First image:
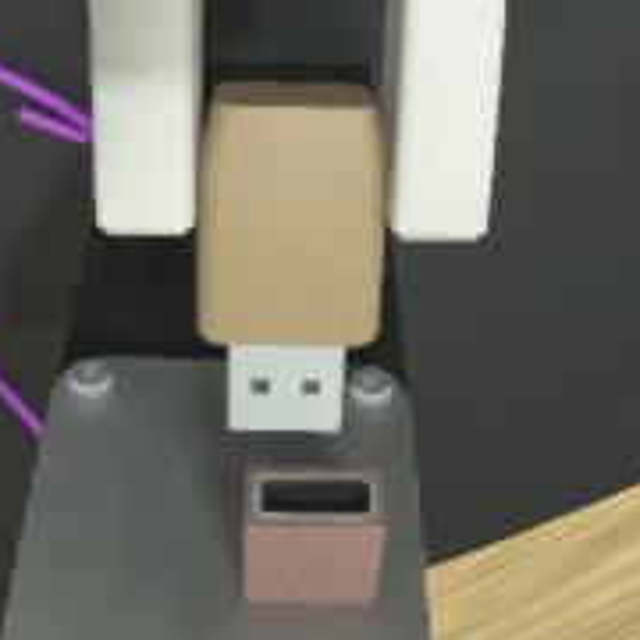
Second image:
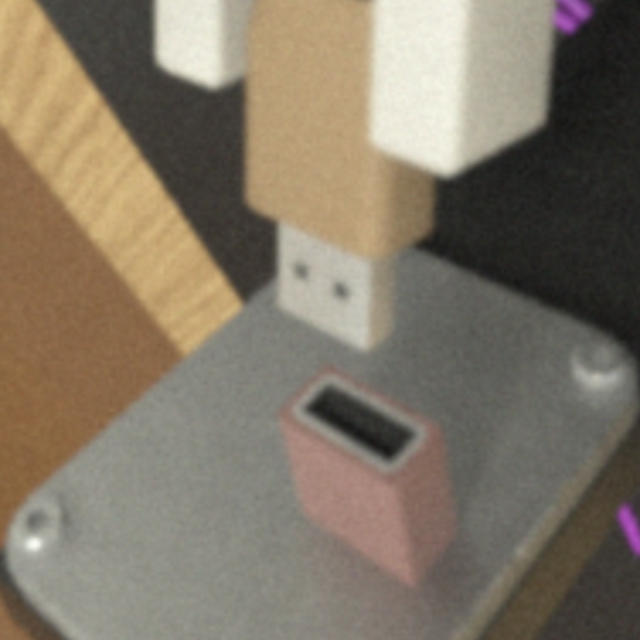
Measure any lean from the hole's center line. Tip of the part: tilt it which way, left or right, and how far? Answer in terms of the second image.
12° to the right
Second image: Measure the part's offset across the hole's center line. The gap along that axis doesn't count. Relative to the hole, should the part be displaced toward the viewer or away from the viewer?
Toward the viewer
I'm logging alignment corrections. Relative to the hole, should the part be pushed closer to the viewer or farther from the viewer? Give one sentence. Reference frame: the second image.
It should be pushed closer to the viewer.
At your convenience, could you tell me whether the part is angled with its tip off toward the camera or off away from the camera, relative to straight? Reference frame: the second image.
Toward
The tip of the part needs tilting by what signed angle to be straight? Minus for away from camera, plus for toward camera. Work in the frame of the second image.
-10°
